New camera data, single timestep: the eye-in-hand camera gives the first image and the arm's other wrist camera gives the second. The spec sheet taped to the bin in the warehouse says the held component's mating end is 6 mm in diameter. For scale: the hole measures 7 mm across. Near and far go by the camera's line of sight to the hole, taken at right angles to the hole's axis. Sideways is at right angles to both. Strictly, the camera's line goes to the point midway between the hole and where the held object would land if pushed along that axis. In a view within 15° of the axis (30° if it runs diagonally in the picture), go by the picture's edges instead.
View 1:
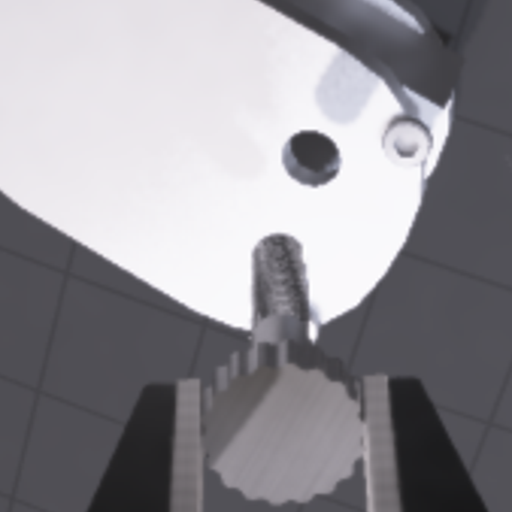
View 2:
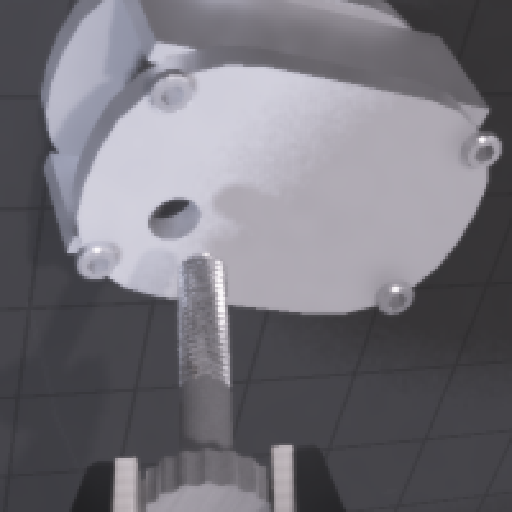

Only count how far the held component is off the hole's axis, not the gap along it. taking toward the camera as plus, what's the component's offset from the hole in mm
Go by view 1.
-5 mm
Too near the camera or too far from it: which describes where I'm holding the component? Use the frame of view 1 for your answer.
Too far from it.
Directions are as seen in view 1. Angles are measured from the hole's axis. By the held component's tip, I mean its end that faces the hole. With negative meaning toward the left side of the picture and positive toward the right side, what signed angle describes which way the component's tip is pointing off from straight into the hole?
-12°
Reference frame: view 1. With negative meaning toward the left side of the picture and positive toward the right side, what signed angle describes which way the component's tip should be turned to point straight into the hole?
+12°
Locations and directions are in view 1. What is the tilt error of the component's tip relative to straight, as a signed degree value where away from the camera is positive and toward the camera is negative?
+7°
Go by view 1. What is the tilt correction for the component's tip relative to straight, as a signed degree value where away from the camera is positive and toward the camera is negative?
-7°
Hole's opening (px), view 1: [311, 158]
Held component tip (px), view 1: [278, 256]
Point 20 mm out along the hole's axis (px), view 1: [269, 229]
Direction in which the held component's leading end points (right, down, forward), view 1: [0.00, -0.22, 0.97]
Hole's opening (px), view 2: [174, 219]
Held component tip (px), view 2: [202, 269]
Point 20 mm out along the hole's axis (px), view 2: [214, 324]
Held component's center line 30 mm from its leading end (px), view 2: [206, 468]
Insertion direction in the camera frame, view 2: [-0.26, -0.64, 0.72]
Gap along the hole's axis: 15 mm
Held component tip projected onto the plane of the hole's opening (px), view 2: [171, 189]
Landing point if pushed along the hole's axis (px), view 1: [310, 199]
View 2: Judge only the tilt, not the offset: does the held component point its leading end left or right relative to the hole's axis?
Right
